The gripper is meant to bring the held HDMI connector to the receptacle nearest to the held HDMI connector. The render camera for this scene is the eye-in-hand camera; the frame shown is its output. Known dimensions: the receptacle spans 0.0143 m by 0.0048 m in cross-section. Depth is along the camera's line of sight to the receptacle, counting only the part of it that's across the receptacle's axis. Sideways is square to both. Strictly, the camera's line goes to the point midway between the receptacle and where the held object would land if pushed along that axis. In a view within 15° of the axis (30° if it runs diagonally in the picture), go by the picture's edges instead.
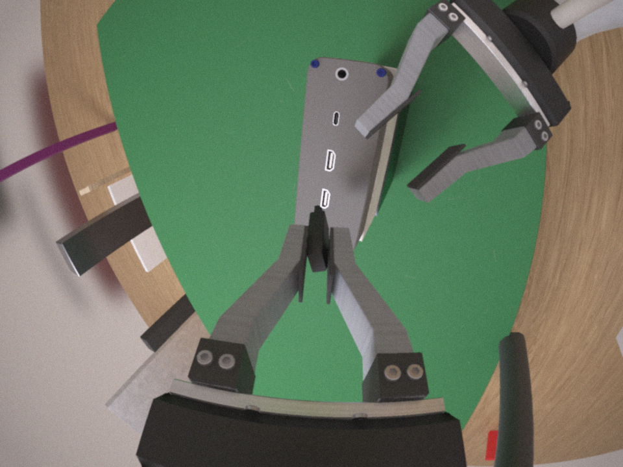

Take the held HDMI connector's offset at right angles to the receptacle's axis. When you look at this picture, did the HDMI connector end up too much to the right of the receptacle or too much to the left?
right

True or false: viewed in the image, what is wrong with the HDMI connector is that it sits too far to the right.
True

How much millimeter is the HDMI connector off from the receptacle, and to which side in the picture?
4 mm to the right

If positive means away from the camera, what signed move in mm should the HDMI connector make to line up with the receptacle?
+4 mm

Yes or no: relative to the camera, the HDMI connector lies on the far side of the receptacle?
No

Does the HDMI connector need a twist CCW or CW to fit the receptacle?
It needs an 18° twist CW.

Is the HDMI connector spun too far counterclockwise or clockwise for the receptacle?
Counterclockwise

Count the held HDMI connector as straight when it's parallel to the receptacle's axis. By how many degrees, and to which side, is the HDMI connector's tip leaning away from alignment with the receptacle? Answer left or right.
19 degrees, left

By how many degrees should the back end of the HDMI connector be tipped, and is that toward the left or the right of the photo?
19°, toward the left.

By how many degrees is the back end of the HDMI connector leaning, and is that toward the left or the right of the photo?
19°, toward the right.
